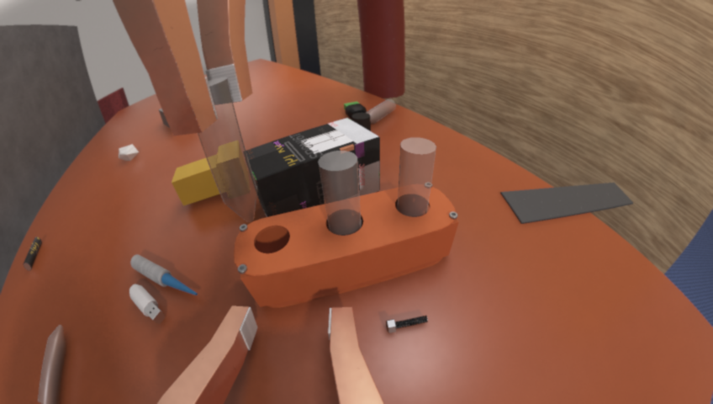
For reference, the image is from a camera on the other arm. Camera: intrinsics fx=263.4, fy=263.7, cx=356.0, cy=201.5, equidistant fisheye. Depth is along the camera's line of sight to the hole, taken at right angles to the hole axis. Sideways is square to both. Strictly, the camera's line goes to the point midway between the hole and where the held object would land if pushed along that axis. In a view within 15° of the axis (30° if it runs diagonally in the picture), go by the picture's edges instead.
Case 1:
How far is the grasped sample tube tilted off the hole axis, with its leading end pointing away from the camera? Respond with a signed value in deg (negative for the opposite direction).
-1
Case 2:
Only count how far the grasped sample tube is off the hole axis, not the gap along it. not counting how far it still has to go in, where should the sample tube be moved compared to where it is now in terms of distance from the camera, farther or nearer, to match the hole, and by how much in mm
nearer, 5.1 mm
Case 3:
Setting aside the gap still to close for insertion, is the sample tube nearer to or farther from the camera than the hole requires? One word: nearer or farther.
farther
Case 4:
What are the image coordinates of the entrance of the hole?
(271, 238)
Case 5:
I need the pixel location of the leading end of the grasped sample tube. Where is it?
(250, 219)
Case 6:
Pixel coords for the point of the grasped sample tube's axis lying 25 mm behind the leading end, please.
(233, 176)
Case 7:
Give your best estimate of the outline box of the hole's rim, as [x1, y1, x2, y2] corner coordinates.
[253, 225, 289, 253]
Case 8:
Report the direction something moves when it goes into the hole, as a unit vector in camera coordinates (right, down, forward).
[0.05, 0.77, 0.64]
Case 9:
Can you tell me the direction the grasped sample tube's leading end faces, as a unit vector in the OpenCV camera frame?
[0.05, 0.77, 0.63]
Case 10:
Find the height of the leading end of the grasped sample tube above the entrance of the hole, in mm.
12.9 mm
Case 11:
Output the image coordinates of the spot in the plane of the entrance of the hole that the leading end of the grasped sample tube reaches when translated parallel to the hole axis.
(257, 237)
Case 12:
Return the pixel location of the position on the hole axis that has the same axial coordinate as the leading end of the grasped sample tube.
(264, 220)
